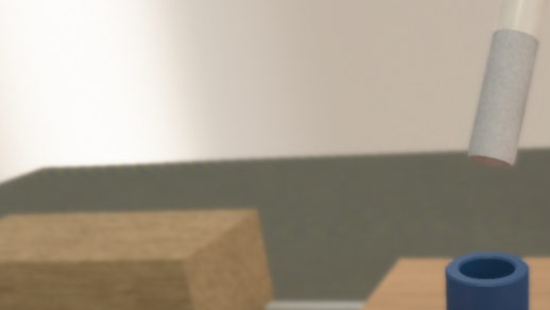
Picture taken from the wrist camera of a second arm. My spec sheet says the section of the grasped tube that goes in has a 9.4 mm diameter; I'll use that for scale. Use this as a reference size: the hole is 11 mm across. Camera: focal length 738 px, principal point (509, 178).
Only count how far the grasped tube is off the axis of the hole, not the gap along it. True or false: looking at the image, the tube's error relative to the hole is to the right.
True
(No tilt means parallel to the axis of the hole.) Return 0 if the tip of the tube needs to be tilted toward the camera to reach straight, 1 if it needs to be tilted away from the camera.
1
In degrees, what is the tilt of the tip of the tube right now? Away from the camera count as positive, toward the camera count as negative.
-27°
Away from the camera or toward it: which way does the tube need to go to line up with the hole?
toward
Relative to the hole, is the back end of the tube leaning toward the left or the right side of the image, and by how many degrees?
Toward the right side, 12 degrees
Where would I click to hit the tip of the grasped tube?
(490, 161)
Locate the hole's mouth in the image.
(487, 267)
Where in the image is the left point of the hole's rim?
(459, 267)
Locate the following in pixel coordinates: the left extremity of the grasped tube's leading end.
(468, 157)
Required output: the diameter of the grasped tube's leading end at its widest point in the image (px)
44 px
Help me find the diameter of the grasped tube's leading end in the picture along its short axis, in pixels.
9 px
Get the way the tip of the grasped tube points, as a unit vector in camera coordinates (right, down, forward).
[-0.20, 0.96, -0.18]
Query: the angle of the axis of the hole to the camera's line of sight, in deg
67°
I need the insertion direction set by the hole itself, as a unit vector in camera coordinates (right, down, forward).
[0.00, 0.96, 0.28]
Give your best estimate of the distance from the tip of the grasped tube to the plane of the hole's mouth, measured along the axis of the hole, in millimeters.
20.8 mm
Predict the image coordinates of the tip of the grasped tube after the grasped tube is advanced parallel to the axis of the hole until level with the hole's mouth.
(490, 261)
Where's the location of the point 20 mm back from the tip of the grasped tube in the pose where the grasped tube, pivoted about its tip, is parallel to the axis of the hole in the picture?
(489, 57)
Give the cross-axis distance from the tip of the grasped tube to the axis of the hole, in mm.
3.2 mm
